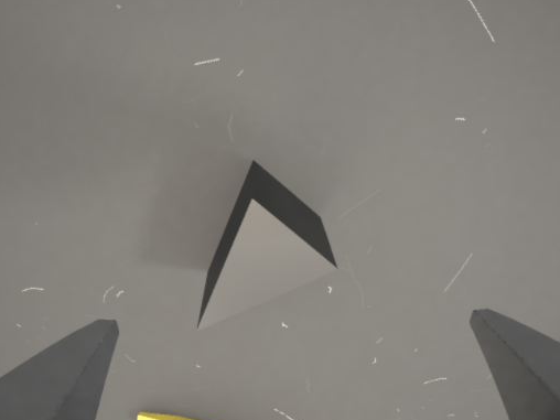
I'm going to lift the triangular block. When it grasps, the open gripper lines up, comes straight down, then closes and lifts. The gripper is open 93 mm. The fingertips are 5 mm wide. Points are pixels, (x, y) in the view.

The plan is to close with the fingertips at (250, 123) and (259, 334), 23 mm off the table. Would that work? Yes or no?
Yes
